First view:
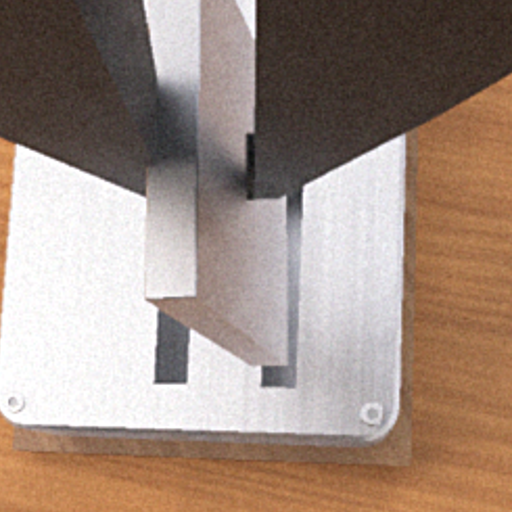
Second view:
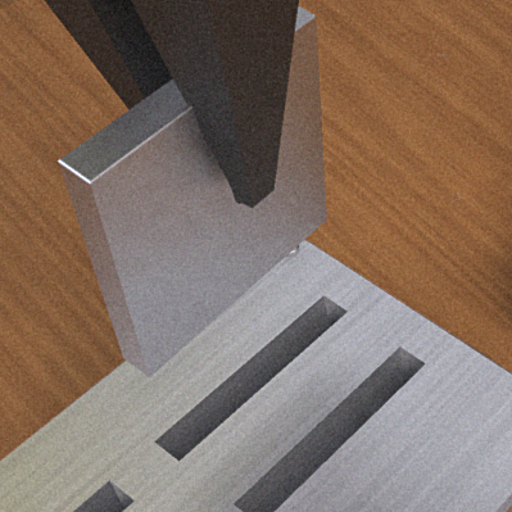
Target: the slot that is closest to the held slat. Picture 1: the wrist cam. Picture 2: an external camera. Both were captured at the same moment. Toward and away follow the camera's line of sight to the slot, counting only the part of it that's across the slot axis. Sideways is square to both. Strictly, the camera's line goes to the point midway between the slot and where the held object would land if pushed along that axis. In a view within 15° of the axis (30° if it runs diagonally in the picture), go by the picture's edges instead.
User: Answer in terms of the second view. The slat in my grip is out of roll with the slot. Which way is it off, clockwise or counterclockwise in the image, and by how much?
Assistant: Counterclockwise, by 3°.
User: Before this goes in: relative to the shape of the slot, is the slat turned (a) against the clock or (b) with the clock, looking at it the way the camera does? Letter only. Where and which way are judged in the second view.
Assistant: a
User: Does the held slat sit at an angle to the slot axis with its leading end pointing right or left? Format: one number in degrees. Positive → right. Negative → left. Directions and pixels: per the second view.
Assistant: -3
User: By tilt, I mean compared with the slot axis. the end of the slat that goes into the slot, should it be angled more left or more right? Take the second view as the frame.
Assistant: right
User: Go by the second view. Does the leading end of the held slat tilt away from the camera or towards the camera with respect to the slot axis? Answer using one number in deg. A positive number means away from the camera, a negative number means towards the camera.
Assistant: 6
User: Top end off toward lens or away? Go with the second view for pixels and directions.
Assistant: toward
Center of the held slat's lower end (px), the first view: [269, 235]
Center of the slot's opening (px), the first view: [282, 274]
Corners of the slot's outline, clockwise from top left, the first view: [270, 164], [304, 164], [296, 388], [260, 387]
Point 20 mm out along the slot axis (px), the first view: [274, 249]
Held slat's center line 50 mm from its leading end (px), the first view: [186, 125]
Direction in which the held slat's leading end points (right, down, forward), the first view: [0.23, 0.14, 0.96]
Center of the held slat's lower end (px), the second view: [230, 285]
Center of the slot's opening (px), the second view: [255, 373]
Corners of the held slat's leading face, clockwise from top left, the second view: [123, 358], [302, 204], [326, 220], [149, 378]
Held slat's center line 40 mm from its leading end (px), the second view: [207, 148]
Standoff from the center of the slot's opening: 30 mm
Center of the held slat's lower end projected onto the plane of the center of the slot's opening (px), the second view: [255, 373]
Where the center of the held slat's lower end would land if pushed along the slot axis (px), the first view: [282, 274]
